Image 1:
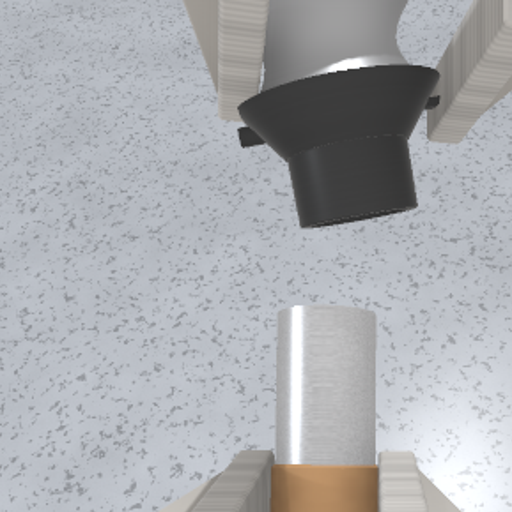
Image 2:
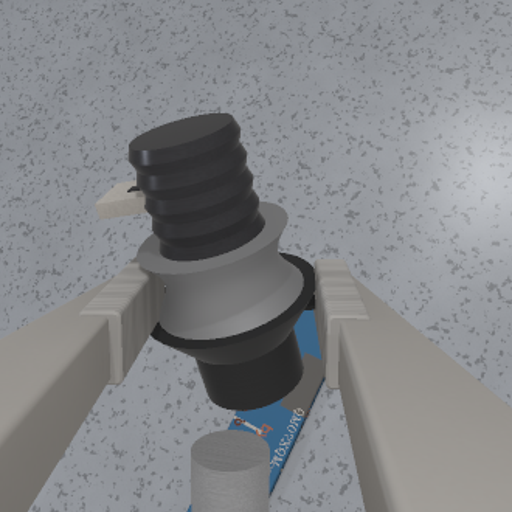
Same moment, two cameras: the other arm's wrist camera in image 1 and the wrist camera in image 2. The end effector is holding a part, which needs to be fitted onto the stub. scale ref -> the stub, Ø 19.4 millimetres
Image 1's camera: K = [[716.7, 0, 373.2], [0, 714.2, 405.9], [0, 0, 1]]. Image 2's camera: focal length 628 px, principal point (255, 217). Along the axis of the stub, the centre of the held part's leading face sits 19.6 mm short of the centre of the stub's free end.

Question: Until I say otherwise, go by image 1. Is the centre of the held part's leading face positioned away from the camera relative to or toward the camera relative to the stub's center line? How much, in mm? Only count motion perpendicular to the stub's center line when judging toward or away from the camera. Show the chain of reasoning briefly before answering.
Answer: Image 1: leading end at (359, 218), stub at (327, 315)
Image 2: leading end at (255, 376), stub at (230, 449)
Let g be the gap along the axis, d the offset away from image 1's camera, and s the offset to the right in image 1
s ≈ 6.2 mm
In image 1 it looks 19.3 mm out along the axis: 0.98 g - 0.2 d = 19.3
In image 2 it looks 16.1 mm out along the axis: 0.87 g + 0.48 d - 0.12 s = 16.1
Solving: g = 19.6 mm, d = -0.4 mm
So: Toward, 0.4 mm

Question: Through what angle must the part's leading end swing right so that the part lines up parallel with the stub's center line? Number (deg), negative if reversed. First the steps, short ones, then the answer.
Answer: Leading end at (359, 218)
30 mm back along its center line: (330, 58)
If it were straight, that would be at (360, 73)
The difference has a component of 29.7 px left
At about 5.11 px/mm, that's 29.7 / 5.11 = 5.8 mm
Its tail end leans asin(5.8 / 30) = 11° that way, so its leading end points right
So: -11

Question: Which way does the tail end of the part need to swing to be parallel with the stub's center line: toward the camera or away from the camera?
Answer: Away

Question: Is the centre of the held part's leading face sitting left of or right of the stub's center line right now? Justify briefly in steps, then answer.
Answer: Leading end at (359, 218), stub at (327, 315)
Gap along the axis ≈ 19.6 mm
Pushed straight on, it lands at (358, 315)
Its miss has a component of 31.5 px right
Scale that way ≈ 5.09 px/mm
Offset = 31.5 / 5.09 = 6.2 mm
So: Right

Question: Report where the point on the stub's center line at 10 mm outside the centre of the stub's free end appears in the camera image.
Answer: (327, 265)

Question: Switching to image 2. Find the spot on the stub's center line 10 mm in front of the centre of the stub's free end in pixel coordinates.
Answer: (230, 411)

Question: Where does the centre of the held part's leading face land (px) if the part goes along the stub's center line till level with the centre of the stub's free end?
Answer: (254, 453)

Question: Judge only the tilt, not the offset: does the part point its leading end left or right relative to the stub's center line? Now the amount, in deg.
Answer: Right, 14 deg

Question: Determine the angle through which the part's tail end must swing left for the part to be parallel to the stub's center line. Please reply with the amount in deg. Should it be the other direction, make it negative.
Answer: -14
